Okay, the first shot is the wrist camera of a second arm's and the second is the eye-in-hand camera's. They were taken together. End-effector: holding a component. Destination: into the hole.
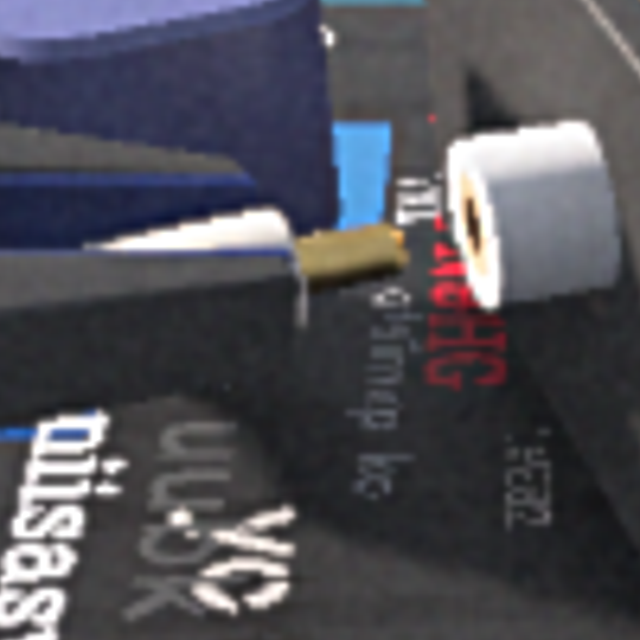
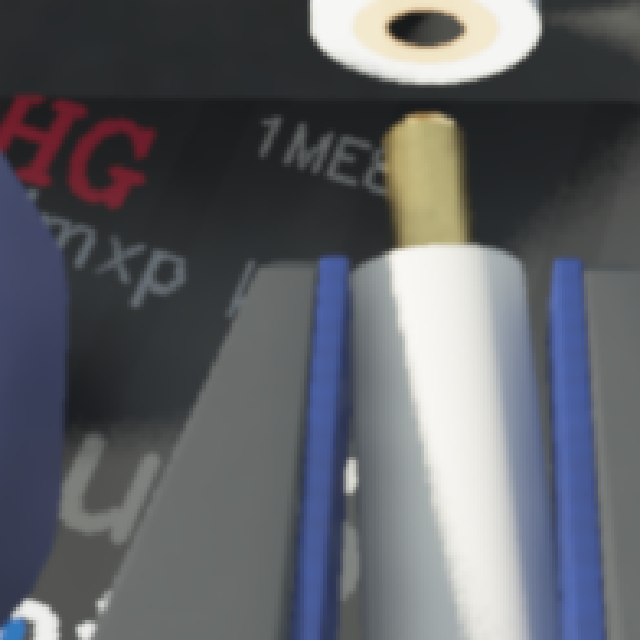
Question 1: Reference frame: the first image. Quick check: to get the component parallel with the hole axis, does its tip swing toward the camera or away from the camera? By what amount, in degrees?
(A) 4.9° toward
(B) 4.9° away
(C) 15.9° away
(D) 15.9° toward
A
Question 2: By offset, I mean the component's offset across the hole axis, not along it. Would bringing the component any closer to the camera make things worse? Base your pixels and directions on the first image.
No
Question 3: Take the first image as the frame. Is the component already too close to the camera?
No
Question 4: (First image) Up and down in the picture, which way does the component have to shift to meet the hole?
Up
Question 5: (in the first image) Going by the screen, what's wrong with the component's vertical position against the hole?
It's low
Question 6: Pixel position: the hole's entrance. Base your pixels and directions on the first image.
(473, 224)
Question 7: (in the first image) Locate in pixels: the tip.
(398, 247)
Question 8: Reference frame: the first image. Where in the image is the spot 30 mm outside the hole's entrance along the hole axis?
(153, 277)
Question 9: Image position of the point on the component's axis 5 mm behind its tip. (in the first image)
(347, 258)
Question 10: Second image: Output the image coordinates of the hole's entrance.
(425, 28)
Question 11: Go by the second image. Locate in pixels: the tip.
(423, 128)
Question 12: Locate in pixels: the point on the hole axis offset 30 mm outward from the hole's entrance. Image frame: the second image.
(415, 461)
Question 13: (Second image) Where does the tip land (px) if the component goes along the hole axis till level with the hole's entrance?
(425, 36)
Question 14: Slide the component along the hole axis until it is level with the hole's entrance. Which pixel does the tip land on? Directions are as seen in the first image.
(473, 234)
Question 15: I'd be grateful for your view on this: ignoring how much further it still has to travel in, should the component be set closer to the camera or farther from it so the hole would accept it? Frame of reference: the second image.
closer
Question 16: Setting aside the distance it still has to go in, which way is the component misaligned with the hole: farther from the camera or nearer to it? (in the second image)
Farther
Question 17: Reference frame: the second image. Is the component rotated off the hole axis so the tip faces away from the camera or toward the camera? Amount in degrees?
Away, 0.7°
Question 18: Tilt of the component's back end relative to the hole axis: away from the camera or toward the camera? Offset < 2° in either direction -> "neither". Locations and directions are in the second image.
neither
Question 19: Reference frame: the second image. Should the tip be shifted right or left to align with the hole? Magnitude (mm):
0.0 mm
